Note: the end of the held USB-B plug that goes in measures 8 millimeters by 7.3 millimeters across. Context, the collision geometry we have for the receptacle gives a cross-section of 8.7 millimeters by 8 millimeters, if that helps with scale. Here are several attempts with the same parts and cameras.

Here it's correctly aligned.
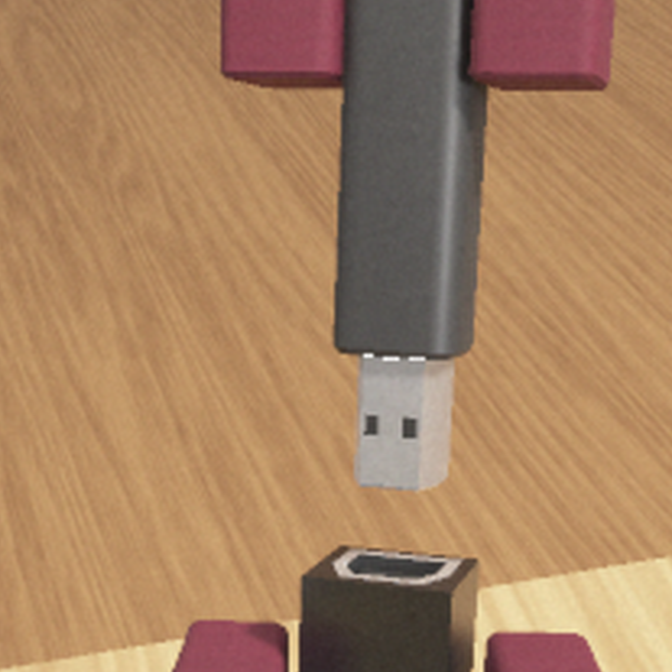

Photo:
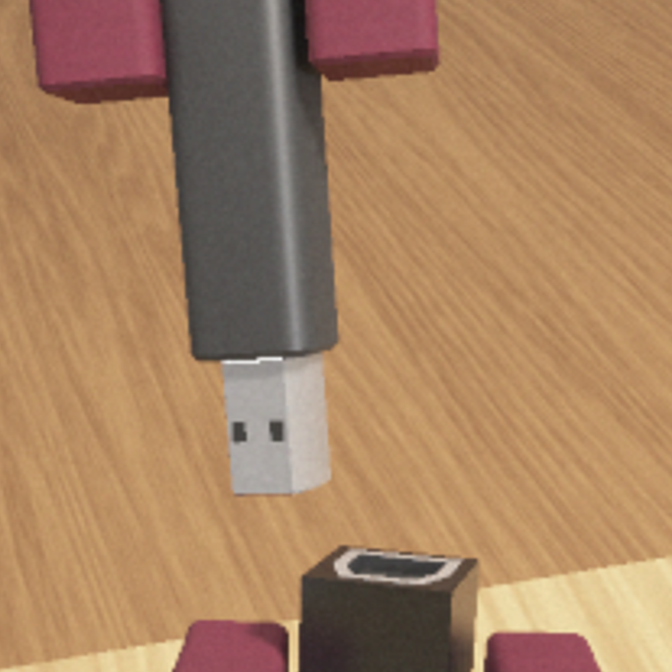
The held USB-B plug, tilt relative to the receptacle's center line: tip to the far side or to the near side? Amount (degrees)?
2° to the near side
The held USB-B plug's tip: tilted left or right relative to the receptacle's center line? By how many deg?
6° right
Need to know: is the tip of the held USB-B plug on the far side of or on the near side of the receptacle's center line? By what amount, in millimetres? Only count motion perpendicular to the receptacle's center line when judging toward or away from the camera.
4.3 mm to the near side
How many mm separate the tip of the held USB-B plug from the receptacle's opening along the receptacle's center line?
8.0 mm

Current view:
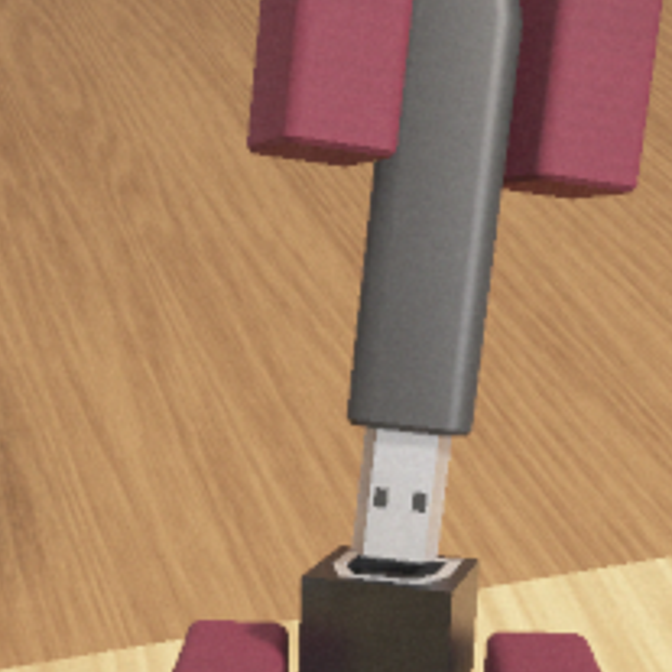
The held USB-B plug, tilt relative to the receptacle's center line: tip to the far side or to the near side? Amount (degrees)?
5° to the near side
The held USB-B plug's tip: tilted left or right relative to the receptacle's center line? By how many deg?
4° left
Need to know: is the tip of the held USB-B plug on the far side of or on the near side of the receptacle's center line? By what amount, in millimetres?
0.3 mm to the far side
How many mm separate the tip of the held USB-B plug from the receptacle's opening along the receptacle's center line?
1.1 mm

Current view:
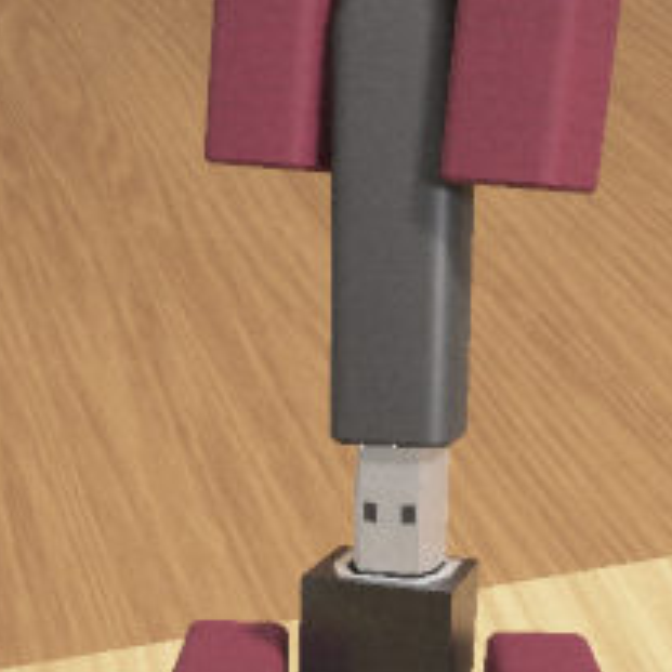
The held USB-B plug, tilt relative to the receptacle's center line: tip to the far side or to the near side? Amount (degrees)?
0°
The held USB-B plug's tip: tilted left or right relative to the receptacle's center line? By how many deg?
2° right
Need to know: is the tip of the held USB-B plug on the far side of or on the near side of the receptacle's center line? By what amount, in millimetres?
0.1 mm to the near side
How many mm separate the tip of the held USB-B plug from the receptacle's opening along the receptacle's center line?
0.3 mm

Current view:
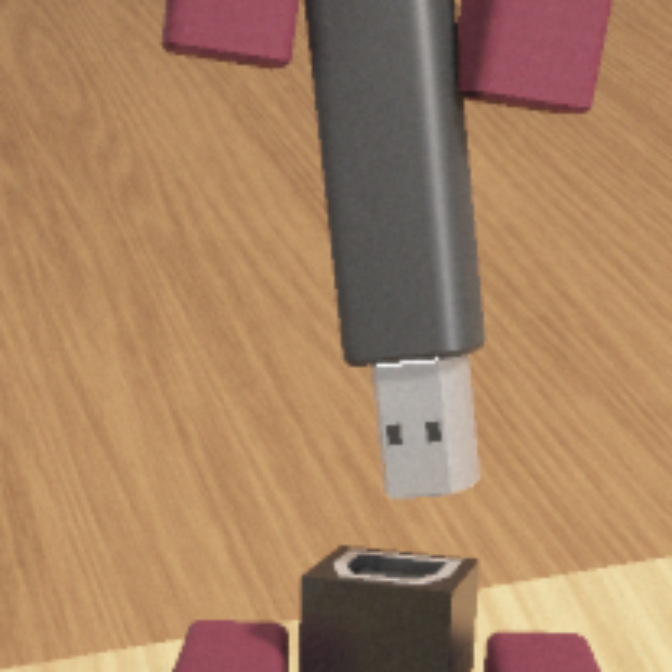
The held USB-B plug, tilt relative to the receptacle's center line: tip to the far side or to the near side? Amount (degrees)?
2° to the near side
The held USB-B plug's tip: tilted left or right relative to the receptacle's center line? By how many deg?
9° right
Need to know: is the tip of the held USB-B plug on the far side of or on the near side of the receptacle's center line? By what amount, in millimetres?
3.5 mm to the near side
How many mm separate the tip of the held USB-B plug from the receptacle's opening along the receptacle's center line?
8.2 mm
